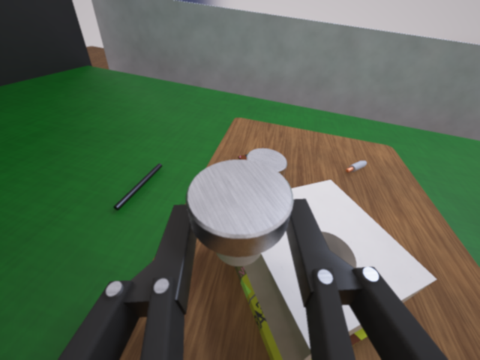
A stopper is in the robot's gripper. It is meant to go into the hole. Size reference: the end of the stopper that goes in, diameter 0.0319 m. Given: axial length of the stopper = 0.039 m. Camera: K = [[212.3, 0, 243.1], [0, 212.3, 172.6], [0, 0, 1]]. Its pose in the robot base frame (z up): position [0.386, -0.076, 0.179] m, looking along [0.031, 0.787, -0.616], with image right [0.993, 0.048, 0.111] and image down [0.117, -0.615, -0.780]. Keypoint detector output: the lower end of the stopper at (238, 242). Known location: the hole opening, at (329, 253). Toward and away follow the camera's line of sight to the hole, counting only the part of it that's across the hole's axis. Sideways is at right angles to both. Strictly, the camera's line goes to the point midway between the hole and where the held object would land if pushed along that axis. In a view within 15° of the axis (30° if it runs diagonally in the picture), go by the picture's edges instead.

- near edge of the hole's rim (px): (324, 275)
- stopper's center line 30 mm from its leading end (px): (239, 205)
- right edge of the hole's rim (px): (356, 266)
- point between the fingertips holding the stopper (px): (240, 212)
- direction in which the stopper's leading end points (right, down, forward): [-0.02, 0.76, 0.65]
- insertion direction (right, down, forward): [-0.11, 0.78, 0.62]
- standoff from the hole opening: 13.7 mm
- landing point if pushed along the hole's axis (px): (236, 255)
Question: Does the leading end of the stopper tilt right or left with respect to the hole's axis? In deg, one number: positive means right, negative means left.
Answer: 3
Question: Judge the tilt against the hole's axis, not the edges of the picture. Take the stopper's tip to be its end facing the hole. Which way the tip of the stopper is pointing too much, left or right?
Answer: It points too much to the right.
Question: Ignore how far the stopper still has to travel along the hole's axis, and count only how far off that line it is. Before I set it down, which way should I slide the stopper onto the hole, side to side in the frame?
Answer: Right
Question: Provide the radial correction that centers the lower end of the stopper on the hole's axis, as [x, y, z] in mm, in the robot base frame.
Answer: [56.7, 8.2, 0.0]
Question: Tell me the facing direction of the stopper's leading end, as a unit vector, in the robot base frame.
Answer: [0.08, 0.04, -1.00]
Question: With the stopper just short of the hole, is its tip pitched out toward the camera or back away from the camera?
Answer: Back away from the camera
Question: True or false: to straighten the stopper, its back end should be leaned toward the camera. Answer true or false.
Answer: false
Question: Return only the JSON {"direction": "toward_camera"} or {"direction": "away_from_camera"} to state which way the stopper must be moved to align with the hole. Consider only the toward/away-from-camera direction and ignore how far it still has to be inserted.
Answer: {"direction": "away_from_camera"}
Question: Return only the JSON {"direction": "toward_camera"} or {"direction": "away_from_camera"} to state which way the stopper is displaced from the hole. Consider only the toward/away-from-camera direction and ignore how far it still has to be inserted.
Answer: {"direction": "toward_camera"}
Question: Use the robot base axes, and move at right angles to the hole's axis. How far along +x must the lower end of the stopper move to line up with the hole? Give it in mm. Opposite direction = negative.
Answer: 56.7
